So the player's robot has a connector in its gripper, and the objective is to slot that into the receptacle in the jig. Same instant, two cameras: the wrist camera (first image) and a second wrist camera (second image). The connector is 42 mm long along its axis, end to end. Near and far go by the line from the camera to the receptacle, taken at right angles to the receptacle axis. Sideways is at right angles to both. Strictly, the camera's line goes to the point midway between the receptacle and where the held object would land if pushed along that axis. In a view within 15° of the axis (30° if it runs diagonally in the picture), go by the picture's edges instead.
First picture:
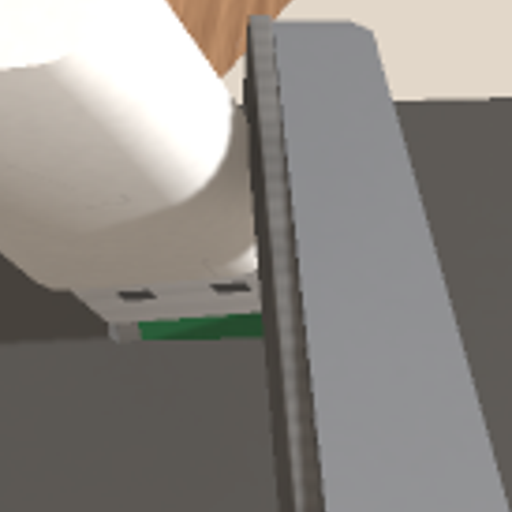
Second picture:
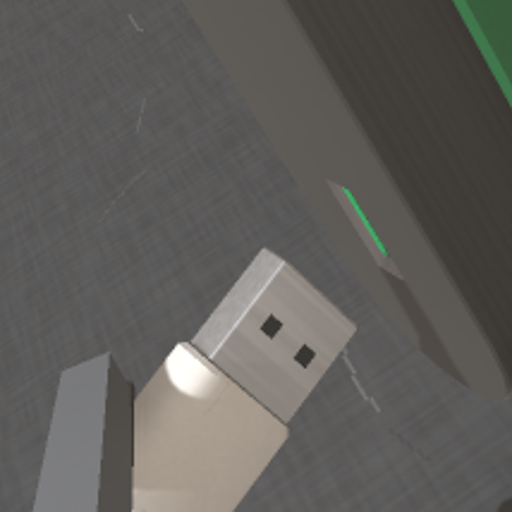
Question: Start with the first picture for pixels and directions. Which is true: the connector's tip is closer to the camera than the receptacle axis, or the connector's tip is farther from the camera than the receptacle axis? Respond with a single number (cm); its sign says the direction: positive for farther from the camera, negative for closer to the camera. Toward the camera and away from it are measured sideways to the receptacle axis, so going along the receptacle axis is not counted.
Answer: -0.11

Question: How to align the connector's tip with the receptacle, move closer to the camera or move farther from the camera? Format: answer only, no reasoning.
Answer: Farther
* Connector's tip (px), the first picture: (208,278)
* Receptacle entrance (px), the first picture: (211,298)
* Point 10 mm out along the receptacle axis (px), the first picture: (206,251)
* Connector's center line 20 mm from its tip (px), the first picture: (108,172)
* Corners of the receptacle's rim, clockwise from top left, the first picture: (107,260), (314,255), (317,337), (107,341)
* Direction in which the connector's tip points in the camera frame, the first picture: [0.30, 0.32, 0.90]
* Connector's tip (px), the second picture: (311,286)
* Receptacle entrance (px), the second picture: (364,229)
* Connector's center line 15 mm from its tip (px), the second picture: (218,410)
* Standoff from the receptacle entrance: 0.82 cm
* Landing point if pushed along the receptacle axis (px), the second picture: (370,232)
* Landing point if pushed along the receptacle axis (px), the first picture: (212,316)

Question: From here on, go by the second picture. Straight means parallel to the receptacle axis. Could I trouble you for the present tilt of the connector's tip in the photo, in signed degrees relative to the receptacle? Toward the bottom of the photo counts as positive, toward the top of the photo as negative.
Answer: -10.2°

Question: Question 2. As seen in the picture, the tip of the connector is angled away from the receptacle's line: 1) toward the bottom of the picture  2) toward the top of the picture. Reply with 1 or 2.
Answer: 2
